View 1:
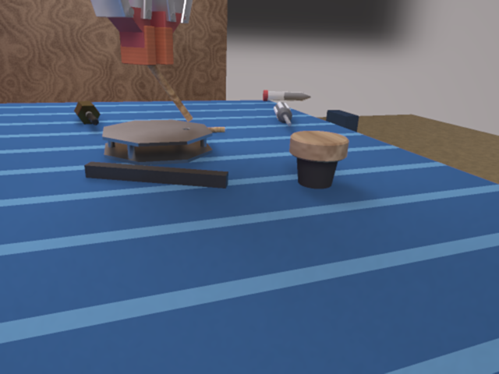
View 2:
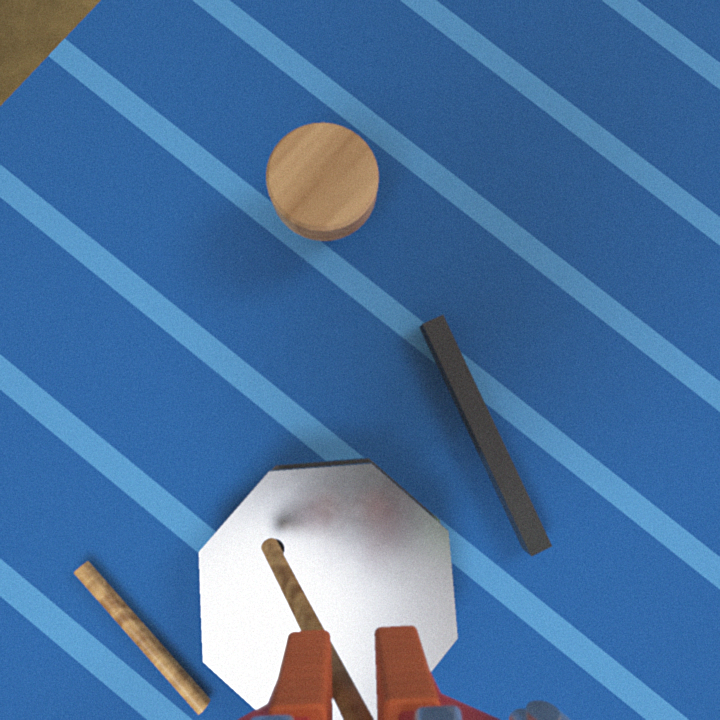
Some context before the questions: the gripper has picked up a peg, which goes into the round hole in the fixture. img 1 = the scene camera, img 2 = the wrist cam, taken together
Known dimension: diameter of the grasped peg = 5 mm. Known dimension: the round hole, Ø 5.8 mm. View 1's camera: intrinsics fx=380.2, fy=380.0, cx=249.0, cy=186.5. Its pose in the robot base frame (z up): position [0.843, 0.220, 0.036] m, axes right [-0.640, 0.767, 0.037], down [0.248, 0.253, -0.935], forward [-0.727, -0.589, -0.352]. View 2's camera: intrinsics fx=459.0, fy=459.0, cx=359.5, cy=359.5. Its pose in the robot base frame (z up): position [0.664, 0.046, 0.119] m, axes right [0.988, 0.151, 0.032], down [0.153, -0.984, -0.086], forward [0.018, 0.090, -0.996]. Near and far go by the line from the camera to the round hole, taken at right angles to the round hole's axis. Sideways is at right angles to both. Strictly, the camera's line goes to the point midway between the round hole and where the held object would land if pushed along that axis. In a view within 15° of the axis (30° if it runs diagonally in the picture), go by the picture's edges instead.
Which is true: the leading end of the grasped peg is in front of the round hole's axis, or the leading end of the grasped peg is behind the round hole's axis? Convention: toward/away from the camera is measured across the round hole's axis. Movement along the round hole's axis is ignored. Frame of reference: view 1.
In front
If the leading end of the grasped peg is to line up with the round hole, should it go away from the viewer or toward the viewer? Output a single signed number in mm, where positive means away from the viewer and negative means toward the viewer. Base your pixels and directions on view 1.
+1.8
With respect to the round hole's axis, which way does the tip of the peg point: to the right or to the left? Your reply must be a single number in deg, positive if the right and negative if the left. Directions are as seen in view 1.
+33
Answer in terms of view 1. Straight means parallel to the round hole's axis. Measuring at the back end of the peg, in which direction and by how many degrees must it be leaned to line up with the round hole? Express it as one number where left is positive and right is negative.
-33°
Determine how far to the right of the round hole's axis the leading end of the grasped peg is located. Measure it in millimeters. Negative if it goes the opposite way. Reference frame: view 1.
+3.0
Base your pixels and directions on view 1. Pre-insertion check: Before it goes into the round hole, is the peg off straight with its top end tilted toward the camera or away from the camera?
Its top end is tilted 9° toward the camera.
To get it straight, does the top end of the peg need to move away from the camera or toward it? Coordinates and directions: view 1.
Away
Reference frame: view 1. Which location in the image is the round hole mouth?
(186, 128)
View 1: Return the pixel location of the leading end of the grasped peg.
(190, 119)
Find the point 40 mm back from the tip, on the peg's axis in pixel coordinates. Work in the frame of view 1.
(158, 74)
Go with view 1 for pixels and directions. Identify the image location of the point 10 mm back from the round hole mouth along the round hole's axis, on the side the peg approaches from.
(186, 115)
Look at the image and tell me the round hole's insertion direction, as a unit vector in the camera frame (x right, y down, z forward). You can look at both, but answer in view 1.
[-0.04, 0.94, 0.35]
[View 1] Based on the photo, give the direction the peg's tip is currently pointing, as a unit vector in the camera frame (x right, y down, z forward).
[0.49, 0.71, 0.49]
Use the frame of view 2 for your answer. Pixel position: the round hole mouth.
(274, 549)
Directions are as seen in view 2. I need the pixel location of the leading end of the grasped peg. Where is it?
(268, 545)
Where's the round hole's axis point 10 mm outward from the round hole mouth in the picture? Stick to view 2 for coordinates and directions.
(269, 560)
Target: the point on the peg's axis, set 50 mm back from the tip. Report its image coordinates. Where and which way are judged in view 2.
(346, 695)
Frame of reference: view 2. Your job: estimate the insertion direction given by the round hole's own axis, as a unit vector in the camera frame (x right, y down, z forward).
[-0.03, 0.09, 1.00]
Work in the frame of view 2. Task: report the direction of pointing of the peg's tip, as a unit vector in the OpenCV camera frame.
[-0.48, -0.27, 0.84]
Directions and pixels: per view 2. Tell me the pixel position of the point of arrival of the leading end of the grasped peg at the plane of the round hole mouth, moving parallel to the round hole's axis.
(272, 537)
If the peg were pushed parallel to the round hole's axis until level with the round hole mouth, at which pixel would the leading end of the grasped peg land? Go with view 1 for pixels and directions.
(190, 129)
